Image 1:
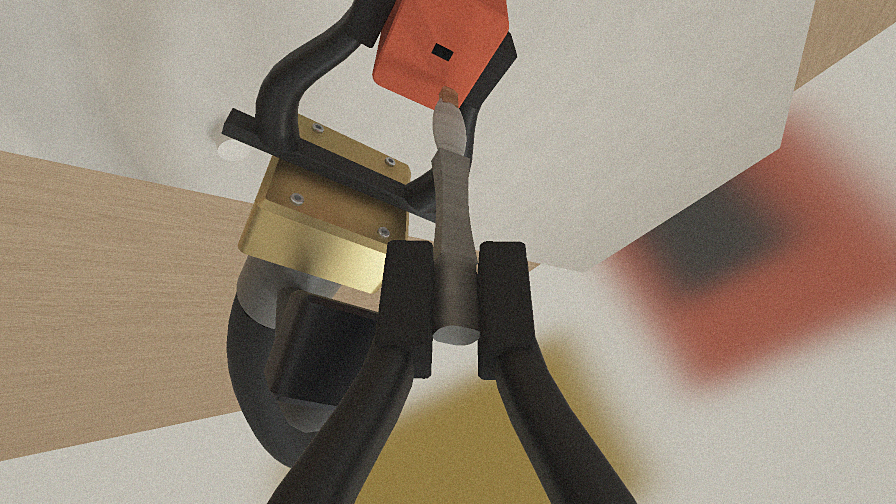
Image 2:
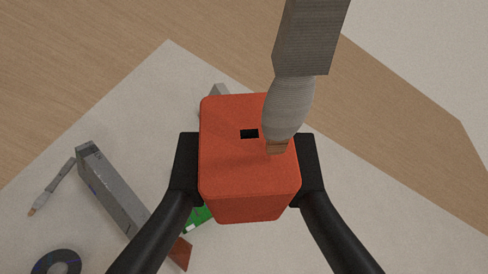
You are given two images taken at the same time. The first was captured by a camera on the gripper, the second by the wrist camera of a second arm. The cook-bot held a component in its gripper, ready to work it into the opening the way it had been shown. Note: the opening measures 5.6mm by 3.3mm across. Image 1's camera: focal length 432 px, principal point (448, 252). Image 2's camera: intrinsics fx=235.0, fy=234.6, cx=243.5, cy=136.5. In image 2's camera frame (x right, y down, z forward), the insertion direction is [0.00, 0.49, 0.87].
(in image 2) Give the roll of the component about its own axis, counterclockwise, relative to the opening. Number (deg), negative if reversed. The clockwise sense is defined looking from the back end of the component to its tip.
1
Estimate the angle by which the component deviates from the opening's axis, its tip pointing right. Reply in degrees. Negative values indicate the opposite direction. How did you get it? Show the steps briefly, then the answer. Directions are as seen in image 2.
Tip at (273, 152)
30 mm back along its center line: (297, 68)
If it were straight, that would be at (294, 74)
The difference has a component of 2.8 px right
At about 6.11 px/mm, that's 2.8 / 6.11 = 0.5 mm
Its back end leans asin(0.5 / 30) = 1° that way, so its tip points left
=> -1
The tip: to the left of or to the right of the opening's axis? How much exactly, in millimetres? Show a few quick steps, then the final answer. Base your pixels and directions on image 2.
Tip at (273, 152), opening at (249, 133)
Gap along the axis ≈ 2.6 mm
Pushed straight in, it lands at (272, 156)
Its miss has a component of 26.4 px right
Scale that way ≈ 3.42 px/mm
Offset = 26.4 / 3.42 = 7.7 mm
=> Right, 7.7 mm
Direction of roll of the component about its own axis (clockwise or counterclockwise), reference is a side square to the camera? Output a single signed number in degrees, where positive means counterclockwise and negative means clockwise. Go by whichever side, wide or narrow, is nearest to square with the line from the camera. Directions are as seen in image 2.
23
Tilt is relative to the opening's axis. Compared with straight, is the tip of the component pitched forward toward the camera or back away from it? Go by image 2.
The tip is pitched forward toward the camera.
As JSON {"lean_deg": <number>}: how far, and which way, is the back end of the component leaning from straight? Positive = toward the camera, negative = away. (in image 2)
{"lean_deg": -3}
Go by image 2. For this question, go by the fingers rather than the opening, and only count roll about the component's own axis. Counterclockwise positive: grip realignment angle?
+27°
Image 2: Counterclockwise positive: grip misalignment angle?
-27°
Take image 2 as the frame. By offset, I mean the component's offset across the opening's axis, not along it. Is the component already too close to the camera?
Yes
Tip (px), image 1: (448, 89)
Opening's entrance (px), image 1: (442, 52)
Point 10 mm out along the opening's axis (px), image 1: (441, 73)
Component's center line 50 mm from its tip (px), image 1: (452, 217)
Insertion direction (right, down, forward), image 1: [0.02, -0.82, 0.58]
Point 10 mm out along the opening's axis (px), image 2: (250, 114)
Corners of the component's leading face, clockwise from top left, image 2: (268, 150), (278, 150), (279, 154), (269, 155)
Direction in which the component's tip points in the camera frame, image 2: [-0.03, 0.53, 0.85]
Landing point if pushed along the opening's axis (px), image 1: (448, 84)
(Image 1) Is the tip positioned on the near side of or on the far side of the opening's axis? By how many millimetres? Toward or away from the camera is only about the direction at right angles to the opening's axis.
Far side, 9.8 mm
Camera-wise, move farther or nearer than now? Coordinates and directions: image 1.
Nearer
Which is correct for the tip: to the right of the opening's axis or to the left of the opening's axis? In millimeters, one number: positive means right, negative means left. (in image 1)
2.0
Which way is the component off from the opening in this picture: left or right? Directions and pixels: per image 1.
right
